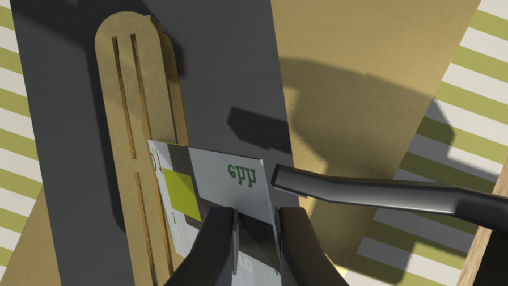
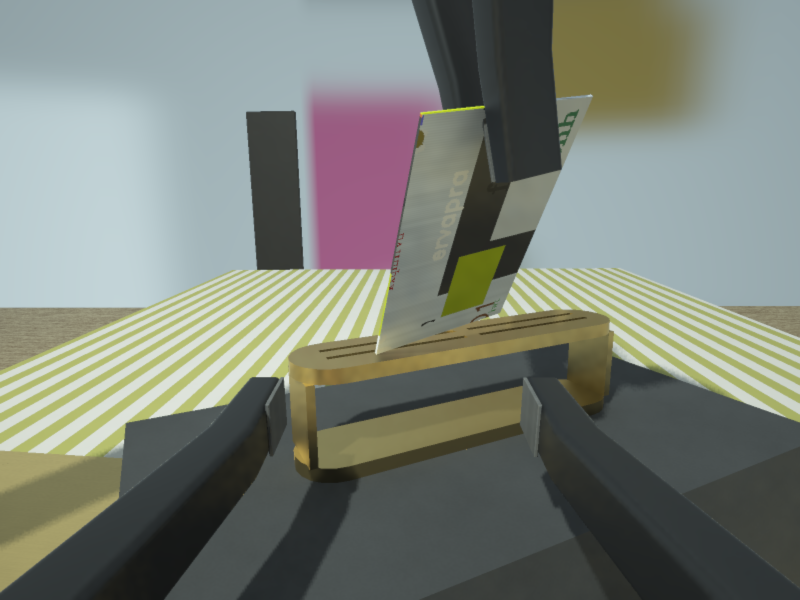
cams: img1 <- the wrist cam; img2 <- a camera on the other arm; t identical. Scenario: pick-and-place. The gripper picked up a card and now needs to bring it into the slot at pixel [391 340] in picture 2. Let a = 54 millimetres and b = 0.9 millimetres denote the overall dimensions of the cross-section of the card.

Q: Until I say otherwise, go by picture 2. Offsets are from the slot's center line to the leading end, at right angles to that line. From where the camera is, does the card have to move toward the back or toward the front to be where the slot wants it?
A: back
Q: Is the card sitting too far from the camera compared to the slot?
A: No
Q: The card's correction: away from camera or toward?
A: Away from the camera.
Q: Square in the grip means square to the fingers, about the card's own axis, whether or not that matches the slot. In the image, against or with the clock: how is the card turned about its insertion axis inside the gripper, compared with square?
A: against the clock
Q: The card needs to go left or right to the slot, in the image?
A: Left
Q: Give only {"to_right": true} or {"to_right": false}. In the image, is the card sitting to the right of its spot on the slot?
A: {"to_right": true}
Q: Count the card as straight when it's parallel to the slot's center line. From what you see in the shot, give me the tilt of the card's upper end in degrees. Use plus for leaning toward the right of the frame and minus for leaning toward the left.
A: 10.2°
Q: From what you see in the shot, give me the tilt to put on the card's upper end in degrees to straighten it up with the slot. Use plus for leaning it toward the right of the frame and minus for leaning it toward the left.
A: -10.2°
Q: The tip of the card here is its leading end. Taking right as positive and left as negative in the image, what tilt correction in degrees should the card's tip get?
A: 10.2°
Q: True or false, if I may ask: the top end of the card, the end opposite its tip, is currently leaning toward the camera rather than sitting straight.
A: True
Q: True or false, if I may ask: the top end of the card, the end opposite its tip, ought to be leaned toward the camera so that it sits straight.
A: False
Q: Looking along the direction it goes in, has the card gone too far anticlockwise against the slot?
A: Yes
